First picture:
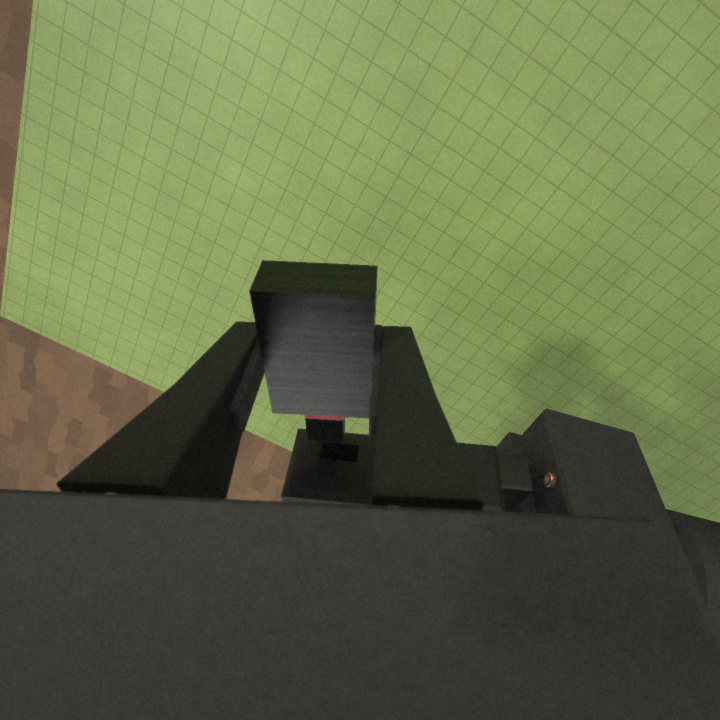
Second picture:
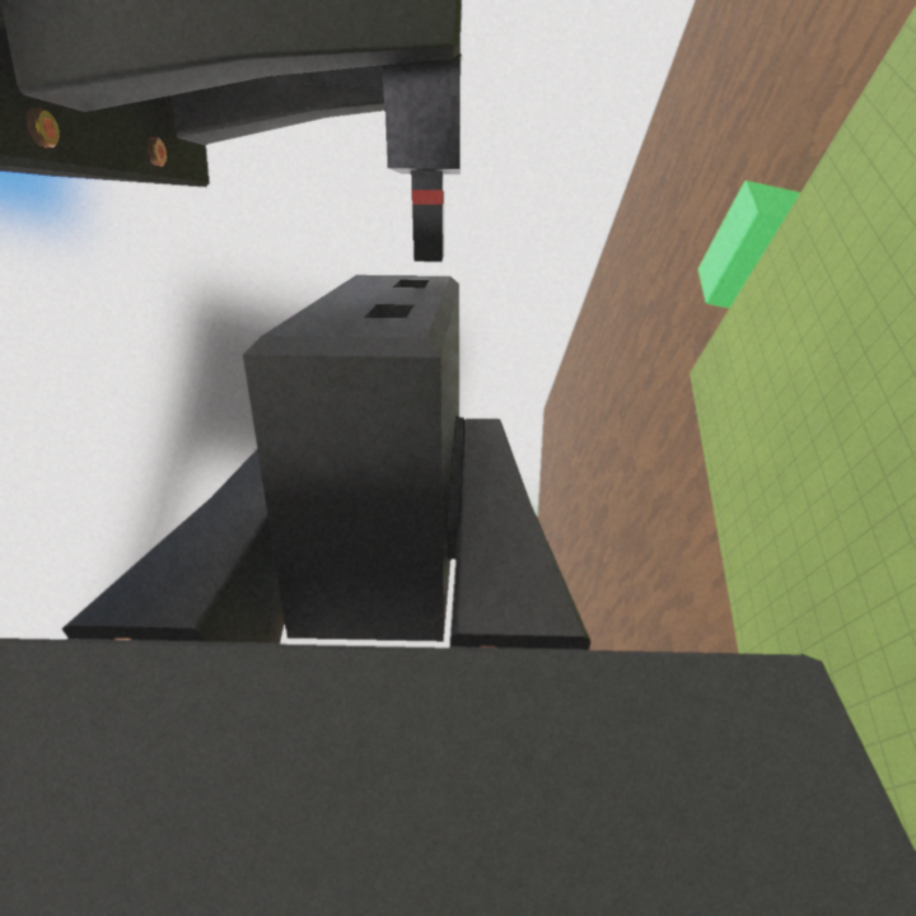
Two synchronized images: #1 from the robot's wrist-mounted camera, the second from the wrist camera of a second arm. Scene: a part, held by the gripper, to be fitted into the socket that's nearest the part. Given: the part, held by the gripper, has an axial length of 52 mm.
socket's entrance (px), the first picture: (339, 451)
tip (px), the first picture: (326, 433)
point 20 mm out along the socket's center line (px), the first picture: (338, 404)
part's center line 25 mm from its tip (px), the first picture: (322, 370)
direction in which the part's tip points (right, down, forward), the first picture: [-0.02, 0.73, 0.68]
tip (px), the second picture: (429, 259)
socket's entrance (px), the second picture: (411, 283)
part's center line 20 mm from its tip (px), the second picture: (427, 138)
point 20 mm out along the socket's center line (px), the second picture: (408, 161)
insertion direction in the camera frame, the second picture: [-0.01, 0.91, 0.42]
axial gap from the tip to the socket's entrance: 4 mm
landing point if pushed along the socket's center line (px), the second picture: (430, 280)
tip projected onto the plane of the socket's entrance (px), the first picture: (327, 441)

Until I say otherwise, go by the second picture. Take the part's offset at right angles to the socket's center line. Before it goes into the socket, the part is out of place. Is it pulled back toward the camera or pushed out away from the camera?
Pushed out

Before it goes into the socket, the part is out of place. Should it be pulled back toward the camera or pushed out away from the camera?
Pulled back

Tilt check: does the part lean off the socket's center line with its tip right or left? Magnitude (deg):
0°

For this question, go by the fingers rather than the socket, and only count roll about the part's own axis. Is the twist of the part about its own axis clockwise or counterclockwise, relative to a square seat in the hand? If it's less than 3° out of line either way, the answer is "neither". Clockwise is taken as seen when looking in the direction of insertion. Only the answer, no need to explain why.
neither

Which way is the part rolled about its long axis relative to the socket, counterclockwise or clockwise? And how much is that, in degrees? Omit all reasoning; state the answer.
2° counterclockwise

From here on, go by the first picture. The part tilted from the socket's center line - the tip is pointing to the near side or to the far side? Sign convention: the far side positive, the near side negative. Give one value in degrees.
0
